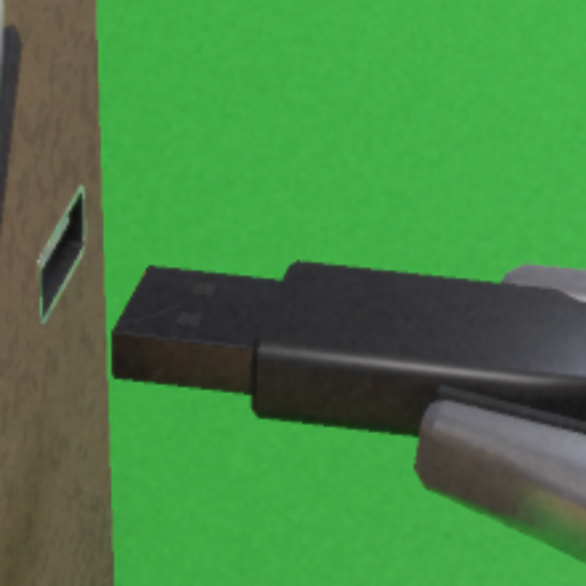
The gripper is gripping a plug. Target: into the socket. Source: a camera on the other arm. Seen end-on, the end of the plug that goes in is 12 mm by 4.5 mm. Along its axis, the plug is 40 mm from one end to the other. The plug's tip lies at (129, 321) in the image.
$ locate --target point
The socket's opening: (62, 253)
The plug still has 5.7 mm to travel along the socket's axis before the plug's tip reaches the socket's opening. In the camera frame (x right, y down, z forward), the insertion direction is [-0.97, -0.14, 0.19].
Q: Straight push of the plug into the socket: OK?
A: Not yet. Shift the plug 4.8 mm up in the image and 2.1 mm towards the camera. Then guide it straight in.
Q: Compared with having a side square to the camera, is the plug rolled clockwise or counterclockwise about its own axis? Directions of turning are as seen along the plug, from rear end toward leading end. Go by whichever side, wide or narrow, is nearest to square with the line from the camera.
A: counterclockwise
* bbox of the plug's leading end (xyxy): [110, 263, 147, 380]
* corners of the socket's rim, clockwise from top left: (81, 188), (83, 245), (42, 320), (39, 262)
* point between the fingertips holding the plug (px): (462, 368)
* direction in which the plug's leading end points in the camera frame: [-0.97, -0.14, 0.19]
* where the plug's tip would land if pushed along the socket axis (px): (62, 313)
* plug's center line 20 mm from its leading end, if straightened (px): (368, 348)
